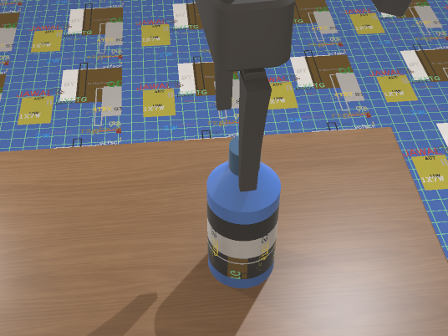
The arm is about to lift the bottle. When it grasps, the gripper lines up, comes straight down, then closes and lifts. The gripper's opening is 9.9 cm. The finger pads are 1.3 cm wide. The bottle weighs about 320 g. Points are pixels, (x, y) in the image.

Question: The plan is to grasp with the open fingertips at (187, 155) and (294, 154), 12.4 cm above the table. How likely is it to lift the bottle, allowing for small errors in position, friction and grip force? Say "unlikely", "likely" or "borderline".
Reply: unlikely
